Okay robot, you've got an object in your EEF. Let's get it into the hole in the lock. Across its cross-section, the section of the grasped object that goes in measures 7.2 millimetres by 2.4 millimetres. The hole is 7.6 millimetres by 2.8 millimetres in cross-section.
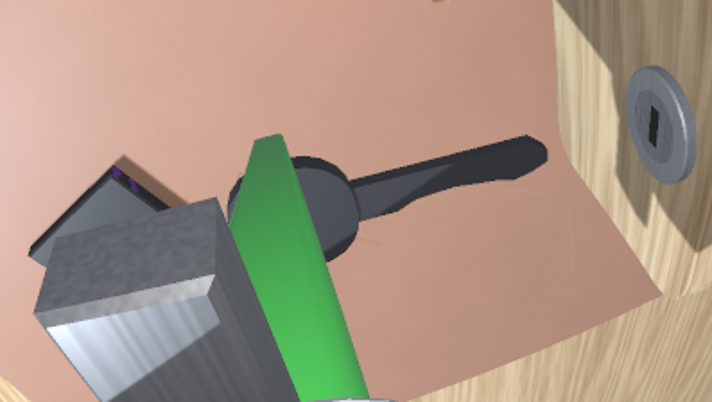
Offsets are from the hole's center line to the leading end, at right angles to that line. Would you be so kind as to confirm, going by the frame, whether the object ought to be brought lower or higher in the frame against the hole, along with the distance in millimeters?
Lower, 0.9 mm

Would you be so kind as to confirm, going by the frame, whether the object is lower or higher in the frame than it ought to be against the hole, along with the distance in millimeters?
Higher, 0.9 mm

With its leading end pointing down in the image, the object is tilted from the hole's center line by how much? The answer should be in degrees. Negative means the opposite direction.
1

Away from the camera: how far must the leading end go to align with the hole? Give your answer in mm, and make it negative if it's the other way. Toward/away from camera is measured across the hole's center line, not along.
-0.2
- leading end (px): x=545, y=152
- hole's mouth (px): x=653, y=126
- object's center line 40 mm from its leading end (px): x=317, y=211
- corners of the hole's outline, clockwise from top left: x=651, y=104, x=659, y=112, x=655, y=148, x=648, y=140
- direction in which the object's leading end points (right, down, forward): [0.95, -0.24, -0.18]
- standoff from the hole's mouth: 21.9 mm
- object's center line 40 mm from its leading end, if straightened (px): x=317, y=213
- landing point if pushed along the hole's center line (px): x=652, y=121
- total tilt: 1 degree
